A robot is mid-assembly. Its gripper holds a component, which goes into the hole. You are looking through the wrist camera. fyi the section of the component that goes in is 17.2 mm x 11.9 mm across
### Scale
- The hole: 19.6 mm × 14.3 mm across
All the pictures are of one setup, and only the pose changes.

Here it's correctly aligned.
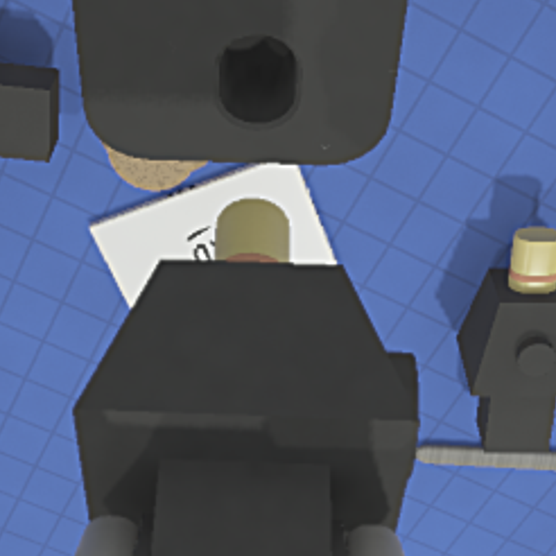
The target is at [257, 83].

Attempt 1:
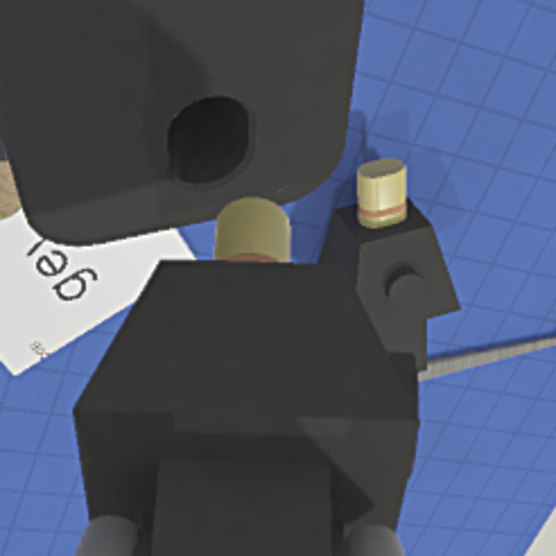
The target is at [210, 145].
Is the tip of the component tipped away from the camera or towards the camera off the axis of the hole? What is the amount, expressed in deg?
away, 10 degrees
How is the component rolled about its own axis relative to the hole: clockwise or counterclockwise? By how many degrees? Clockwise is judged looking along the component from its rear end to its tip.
0 degrees
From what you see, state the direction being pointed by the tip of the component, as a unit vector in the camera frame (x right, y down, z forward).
[0.03, -0.77, 0.63]

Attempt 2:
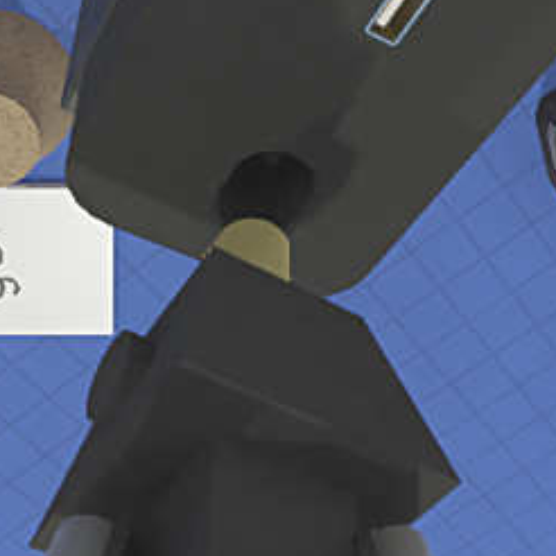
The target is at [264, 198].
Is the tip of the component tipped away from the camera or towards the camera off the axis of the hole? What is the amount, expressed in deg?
away, 5 degrees
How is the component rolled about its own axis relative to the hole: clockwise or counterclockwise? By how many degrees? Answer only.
clockwise, 4 degrees
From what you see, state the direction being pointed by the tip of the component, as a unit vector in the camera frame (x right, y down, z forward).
[0.02, -0.72, 0.69]

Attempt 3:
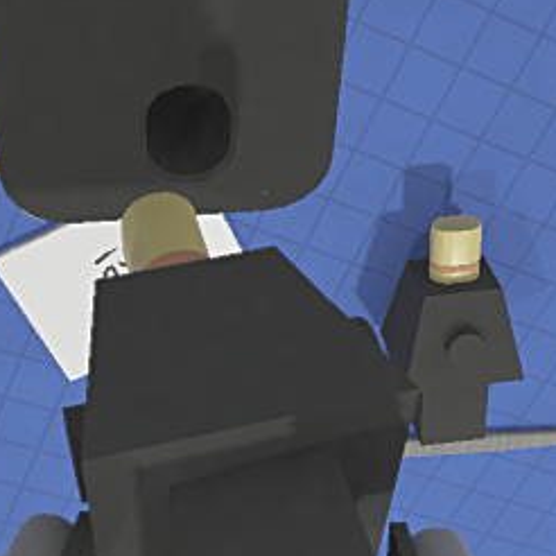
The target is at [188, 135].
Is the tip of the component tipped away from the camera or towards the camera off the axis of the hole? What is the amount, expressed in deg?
towards, 2 degrees
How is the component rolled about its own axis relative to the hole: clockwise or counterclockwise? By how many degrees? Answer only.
0 degrees
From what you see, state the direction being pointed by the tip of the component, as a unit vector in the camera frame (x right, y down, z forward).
[-0.27, -0.78, 0.57]

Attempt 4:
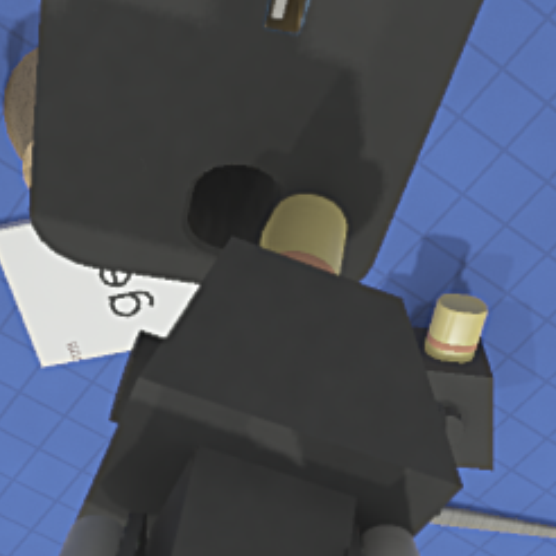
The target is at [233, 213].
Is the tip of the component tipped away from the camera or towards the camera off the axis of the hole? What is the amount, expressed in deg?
away, 1 degree
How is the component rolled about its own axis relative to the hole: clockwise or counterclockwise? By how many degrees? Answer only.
clockwise, 8 degrees
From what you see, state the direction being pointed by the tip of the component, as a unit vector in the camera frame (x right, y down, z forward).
[0.17, -0.78, 0.60]

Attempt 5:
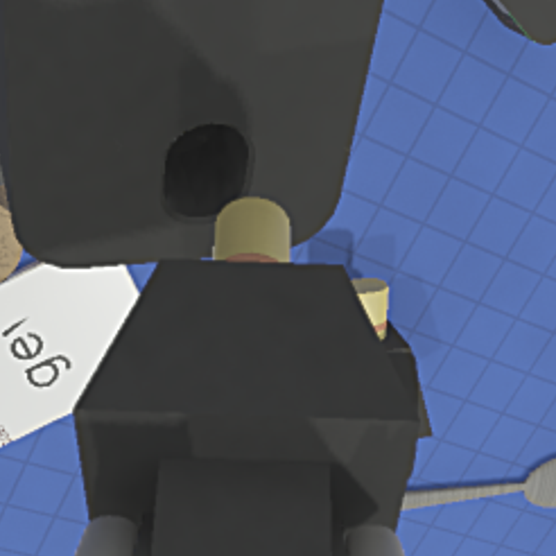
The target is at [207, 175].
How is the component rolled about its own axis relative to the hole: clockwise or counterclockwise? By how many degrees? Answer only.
counterclockwise, 6 degrees
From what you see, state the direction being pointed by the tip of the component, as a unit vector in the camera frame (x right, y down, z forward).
[0.03, -0.77, 0.63]

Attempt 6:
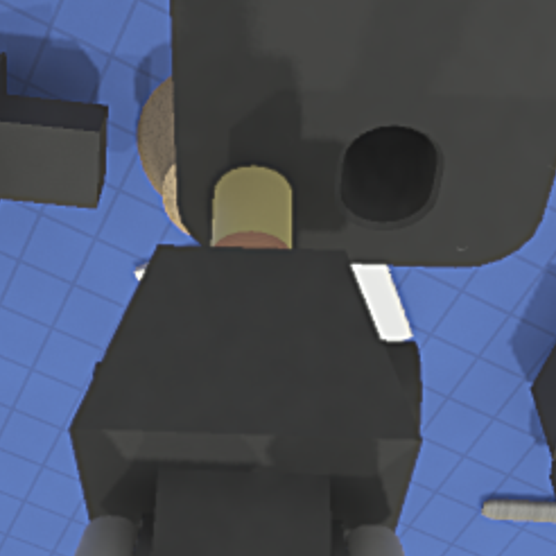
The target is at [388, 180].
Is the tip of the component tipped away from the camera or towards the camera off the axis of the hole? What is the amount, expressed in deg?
towards, 7 degrees
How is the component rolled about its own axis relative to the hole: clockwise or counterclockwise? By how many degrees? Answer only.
0 degrees
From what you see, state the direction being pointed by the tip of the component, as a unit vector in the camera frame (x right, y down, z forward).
[0.03, -0.85, 0.52]

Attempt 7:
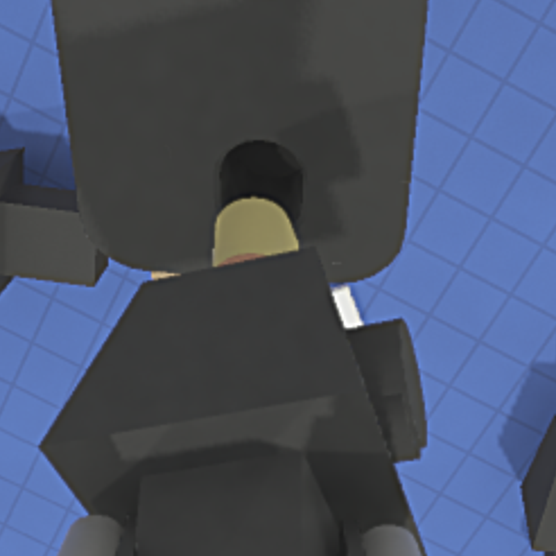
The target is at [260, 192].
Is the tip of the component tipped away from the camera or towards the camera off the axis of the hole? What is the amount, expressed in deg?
towards, 6 degrees
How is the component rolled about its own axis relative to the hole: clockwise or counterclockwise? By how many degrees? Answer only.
counterclockwise, 16 degrees
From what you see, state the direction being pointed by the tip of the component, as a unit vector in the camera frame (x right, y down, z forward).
[0.03, -0.77, 0.63]
